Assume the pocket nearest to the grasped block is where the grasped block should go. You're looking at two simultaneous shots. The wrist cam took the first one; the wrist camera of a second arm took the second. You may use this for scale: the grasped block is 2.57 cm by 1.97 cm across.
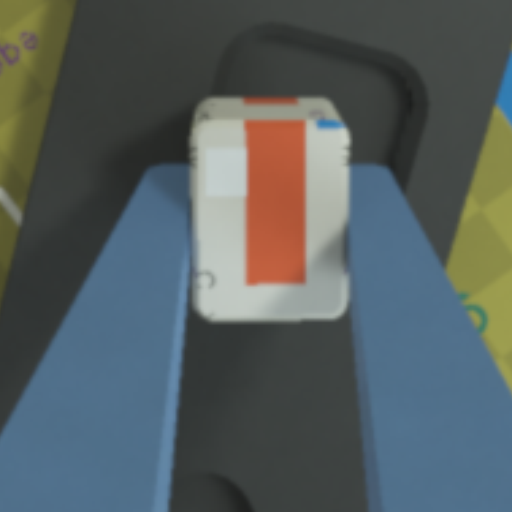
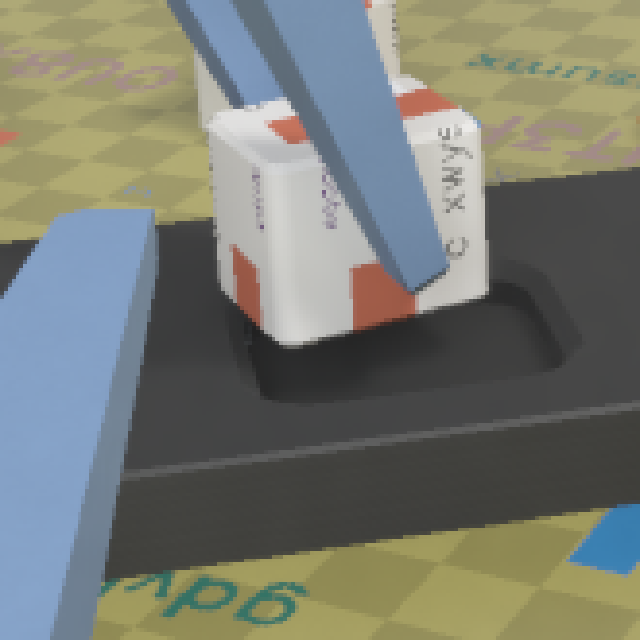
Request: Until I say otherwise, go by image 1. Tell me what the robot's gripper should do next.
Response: Roll the grasped block 15° clockwise, as seen from its back end. Shift the grasped block 5.6 mm right and 2.9 mm up in the image. Then slide it straight in.
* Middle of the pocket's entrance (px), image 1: [303, 162]
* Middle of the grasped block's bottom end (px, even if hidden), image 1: [265, 185]
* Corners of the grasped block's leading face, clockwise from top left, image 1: [201, 103], [328, 102], [327, 266], [203, 268]
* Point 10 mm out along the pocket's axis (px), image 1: [308, 176]
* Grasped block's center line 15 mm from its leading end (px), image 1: [268, 210]
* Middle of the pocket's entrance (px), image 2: [400, 326]
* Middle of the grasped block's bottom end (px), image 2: [353, 293]
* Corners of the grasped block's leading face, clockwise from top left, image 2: [223, 288], [414, 241], [486, 297], [286, 349]
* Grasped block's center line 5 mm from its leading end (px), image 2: [351, 252]
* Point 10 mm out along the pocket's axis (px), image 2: [395, 243]
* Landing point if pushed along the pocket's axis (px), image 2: [355, 313]
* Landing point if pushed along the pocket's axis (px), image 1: [264, 182]
